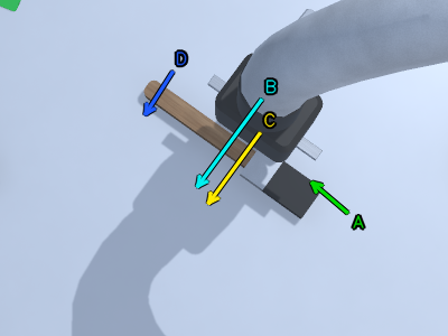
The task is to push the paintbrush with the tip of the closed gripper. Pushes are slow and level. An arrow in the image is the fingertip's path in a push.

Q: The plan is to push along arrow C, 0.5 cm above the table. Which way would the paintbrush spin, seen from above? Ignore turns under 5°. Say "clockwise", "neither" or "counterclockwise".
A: clockwise
